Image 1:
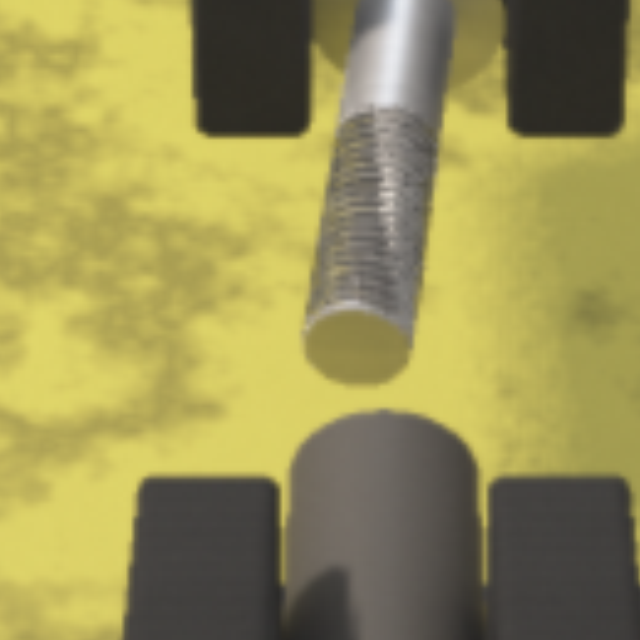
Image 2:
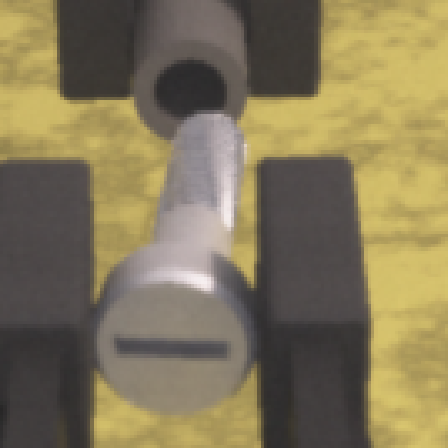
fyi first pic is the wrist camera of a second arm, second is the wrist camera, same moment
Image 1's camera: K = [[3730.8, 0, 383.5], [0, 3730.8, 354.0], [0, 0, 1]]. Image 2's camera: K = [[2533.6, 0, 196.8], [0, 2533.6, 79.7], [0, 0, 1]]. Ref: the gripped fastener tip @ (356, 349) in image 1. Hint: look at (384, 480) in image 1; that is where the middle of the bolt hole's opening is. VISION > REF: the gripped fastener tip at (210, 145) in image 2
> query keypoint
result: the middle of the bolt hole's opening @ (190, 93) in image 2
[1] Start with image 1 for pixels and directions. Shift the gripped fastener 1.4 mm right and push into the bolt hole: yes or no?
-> No. Swing the gripped fastener's back end 6° left, pivoting on its tip. Then make that move, and slide it straight in.
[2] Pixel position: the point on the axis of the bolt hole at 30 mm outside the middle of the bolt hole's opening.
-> (384, 109)
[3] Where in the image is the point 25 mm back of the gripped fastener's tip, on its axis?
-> (401, 50)
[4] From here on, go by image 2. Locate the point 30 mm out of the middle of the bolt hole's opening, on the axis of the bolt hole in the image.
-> (195, 268)
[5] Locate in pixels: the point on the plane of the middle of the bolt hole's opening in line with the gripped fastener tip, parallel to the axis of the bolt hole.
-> (207, 93)
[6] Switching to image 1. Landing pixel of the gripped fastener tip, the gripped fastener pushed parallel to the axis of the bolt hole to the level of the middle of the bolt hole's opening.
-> (355, 480)
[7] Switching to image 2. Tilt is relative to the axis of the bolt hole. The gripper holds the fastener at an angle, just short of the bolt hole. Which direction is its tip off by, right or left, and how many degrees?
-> Right, 5 degrees
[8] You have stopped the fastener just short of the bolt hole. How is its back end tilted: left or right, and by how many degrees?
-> Left, 5°
